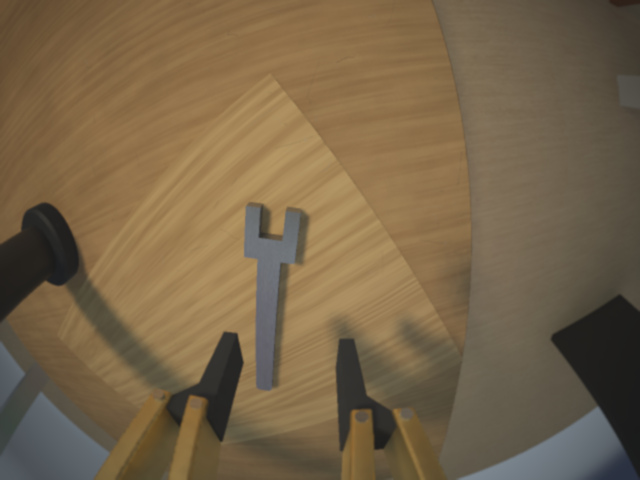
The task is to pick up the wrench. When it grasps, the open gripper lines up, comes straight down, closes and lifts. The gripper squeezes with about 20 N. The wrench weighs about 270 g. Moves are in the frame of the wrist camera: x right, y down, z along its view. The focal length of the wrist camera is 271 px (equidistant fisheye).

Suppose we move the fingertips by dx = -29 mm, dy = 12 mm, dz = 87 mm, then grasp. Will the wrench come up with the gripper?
No.

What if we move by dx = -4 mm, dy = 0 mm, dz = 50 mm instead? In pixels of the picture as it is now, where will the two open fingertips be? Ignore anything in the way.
[257, 318] and [326, 322]

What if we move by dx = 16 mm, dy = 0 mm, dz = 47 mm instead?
[286, 321] and [357, 323]
